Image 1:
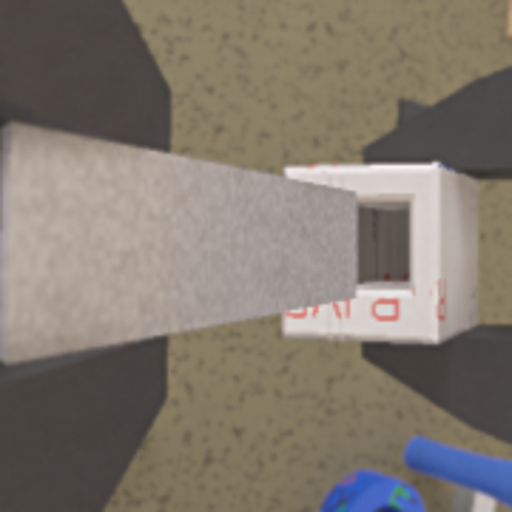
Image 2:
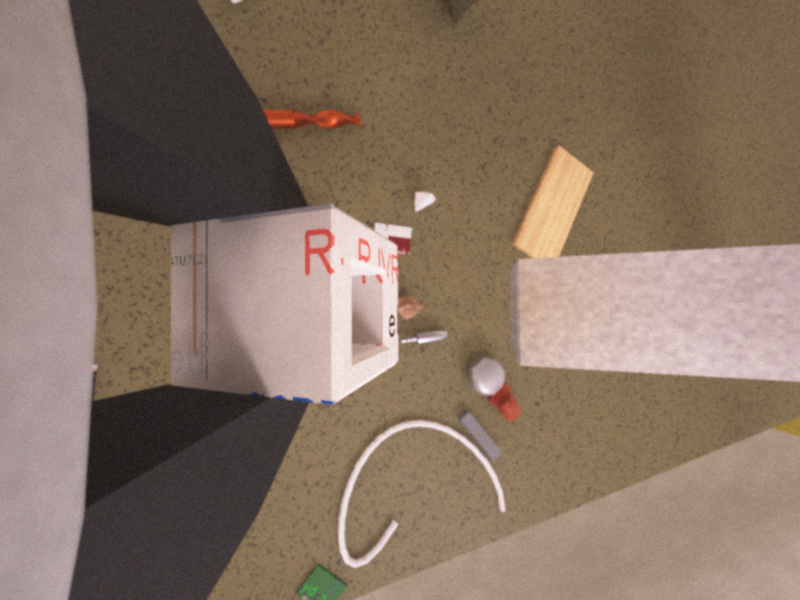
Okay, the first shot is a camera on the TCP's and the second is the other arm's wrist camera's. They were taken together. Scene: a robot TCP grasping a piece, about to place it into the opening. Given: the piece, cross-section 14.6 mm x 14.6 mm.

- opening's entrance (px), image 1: [365, 245]
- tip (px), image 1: [308, 244]
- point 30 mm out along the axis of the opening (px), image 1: [292, 244]
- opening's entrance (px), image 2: [373, 310]
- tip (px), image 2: [513, 310]
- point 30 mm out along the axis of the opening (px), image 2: [549, 310]
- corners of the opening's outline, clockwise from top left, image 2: [354, 265], [387, 274], [387, 344], [354, 358]
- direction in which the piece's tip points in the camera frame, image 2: [-0.95, 0.01, 0.31]
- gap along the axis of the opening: 24.7 mm
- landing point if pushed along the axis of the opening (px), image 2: [373, 310]
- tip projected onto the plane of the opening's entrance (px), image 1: [365, 245]
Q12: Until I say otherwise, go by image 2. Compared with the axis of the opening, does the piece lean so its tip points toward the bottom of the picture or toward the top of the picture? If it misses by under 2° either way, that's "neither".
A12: neither
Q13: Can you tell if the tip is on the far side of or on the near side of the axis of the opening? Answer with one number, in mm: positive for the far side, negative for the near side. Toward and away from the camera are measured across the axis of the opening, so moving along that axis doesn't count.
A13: 0.0
